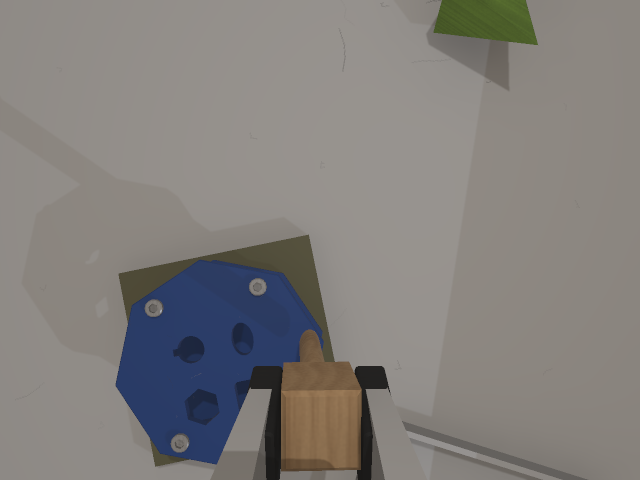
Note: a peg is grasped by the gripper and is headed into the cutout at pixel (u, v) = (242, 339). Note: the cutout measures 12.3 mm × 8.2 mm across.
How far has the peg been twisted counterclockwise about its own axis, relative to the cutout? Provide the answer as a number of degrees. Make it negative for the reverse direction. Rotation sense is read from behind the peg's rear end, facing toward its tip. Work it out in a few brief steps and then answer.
Across its tip, its midline runs from [299, 345] to [319, 345]
Matched to the cutout, that would run from [299, 347] to [319, 343]
So it's rolled about 12° clockwise
Final answer: -12
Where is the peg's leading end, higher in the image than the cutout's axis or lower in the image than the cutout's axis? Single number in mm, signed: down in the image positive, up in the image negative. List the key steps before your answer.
Tip at [309, 345], cutout at [242, 339]
Gap along the axis ≈ 8.0 mm
Pushed straight in, it lands at [309, 341]
Its miss has a component of 2.9 px down in the image
Scale that way ≈ 2.66 px/mm
Offset = 2.9 / 2.66 = 1.1 mm
Final answer: 1.1
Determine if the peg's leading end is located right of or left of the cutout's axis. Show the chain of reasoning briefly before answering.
Tip at [309, 345], cutout at [242, 339]
Gap along the axis ≈ 8.0 mm
Pushed straight in, it lands at [309, 341]
Its miss has a component of 67.5 px right
Scale that way ≈ 2.64 px/mm
Offset = 67.5 / 2.64 = 25.6 mm
Final answer: Right
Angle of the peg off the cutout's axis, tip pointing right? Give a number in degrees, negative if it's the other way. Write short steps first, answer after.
Tip at [309, 345]
50 mm back along its center line: [315, 386]
If it were straight, that would be at [308, 378]
The difference has a component of 7.4 px right
At about 3.84 px/mm, that's 7.4 / 3.84 = 1.9 mm
Its rear end leans asin(1.9 / 50) = 2° that way, so its tip points left
Final answer: -2
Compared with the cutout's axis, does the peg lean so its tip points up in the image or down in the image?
Up
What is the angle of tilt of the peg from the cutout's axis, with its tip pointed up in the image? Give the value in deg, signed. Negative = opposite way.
2
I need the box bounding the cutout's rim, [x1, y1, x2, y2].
[231, 322, 253, 355]
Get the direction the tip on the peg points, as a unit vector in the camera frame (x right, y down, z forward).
[-0.05, -0.01, 1.00]
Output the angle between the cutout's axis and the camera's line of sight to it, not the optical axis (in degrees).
12°
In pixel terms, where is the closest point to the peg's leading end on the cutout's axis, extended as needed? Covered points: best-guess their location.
[239, 342]
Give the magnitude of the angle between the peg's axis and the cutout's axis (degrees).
3°
